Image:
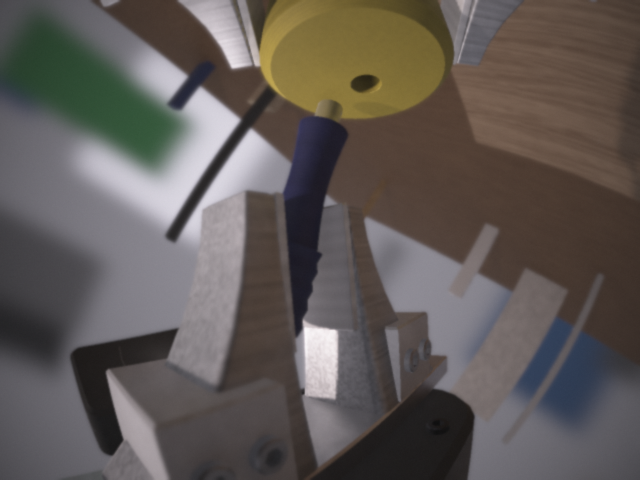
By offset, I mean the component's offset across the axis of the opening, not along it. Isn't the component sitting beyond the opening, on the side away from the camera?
Yes
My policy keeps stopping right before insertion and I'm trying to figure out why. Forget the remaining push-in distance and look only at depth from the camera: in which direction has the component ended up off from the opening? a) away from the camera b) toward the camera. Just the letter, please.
a
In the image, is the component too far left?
Yes
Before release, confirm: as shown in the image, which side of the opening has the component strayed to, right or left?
Left
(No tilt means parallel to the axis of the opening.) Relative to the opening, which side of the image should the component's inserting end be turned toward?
Left
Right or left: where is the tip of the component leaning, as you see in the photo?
right
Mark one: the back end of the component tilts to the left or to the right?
left
